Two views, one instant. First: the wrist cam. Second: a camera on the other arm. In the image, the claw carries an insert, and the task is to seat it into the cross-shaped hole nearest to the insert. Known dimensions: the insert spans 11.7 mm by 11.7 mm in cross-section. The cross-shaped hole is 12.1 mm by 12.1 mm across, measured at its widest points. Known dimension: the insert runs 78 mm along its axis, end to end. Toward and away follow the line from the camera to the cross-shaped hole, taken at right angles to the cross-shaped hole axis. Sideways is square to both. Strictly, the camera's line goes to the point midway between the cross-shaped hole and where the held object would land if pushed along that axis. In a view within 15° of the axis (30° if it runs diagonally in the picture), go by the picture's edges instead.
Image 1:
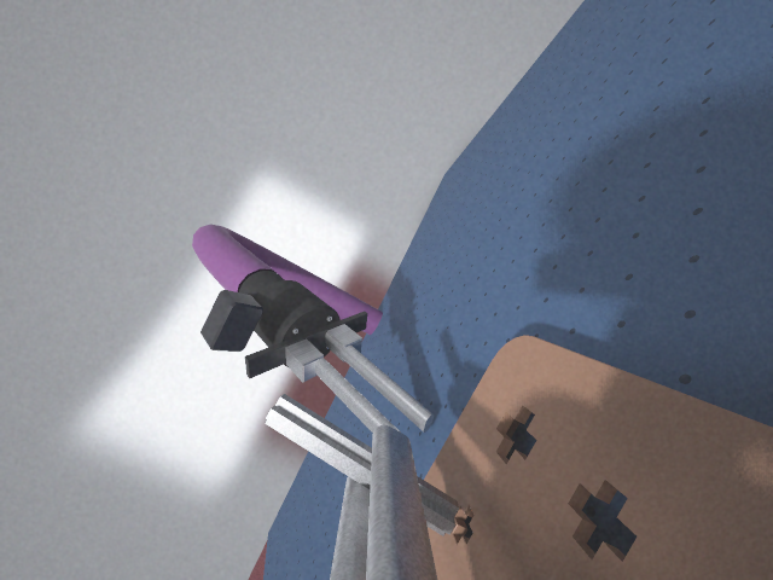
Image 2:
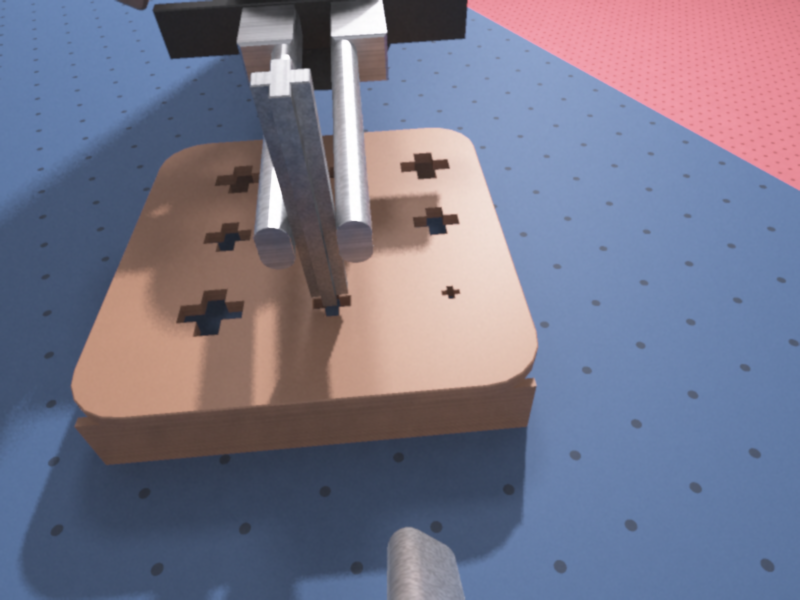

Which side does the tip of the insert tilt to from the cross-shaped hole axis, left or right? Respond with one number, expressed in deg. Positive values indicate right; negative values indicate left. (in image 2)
+1.7
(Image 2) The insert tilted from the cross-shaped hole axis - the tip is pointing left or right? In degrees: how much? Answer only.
right, 1.7°
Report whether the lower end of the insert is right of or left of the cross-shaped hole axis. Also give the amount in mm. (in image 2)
0 mm
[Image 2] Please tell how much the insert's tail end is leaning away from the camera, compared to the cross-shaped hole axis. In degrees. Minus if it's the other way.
-13.3
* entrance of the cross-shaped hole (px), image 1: [462, 524]
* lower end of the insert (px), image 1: [451, 518]
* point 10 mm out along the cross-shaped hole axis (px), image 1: [440, 514]
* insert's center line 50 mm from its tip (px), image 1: [335, 446]
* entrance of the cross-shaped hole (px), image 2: [331, 302]
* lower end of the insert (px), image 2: [329, 290]
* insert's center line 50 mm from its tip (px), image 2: [303, 177]
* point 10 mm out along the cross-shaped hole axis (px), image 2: [327, 279]
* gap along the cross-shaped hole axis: 5 mm
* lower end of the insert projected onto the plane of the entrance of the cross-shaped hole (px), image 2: [331, 302]
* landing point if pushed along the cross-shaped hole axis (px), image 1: [462, 524]
